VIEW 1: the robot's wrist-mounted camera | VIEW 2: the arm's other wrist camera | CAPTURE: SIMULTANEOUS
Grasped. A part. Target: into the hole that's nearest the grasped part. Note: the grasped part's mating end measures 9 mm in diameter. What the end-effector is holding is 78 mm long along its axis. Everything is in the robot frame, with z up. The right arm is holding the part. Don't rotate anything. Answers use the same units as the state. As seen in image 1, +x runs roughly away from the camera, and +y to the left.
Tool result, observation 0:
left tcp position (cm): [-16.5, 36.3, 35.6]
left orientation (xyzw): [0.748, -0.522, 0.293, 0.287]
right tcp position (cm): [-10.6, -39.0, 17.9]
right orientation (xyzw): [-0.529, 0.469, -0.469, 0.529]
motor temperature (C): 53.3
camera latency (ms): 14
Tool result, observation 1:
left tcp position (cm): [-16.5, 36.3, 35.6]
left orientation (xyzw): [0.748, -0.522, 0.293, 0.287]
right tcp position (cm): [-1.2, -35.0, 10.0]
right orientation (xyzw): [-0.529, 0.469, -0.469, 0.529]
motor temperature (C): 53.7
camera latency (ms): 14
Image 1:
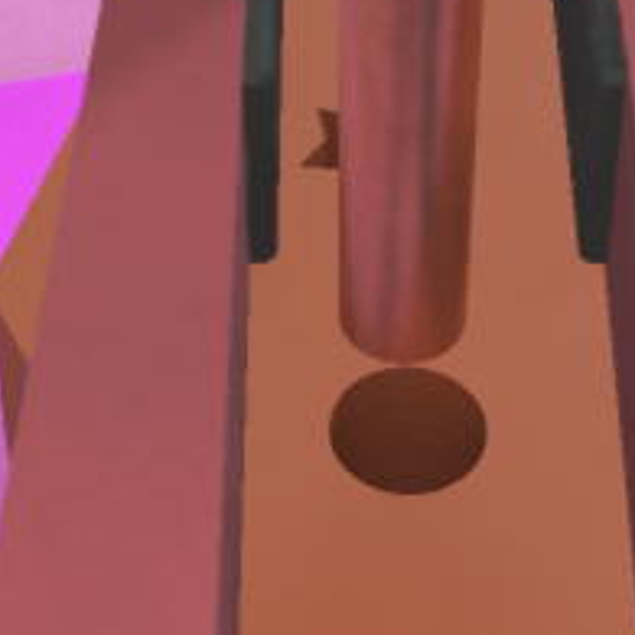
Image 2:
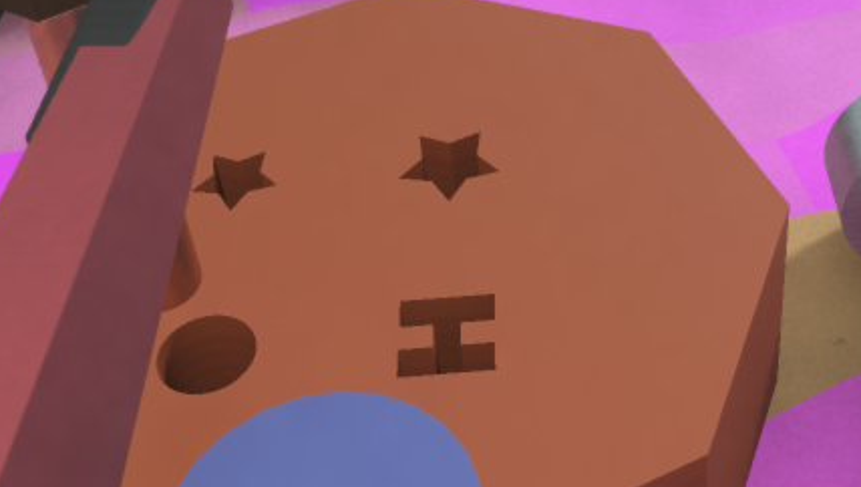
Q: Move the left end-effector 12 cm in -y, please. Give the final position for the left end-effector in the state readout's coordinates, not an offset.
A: [-16.5, 24.3, 35.6]
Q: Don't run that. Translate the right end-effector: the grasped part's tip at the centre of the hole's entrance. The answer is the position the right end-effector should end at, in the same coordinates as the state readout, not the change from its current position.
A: [-0.8, -35.0, 8.2]
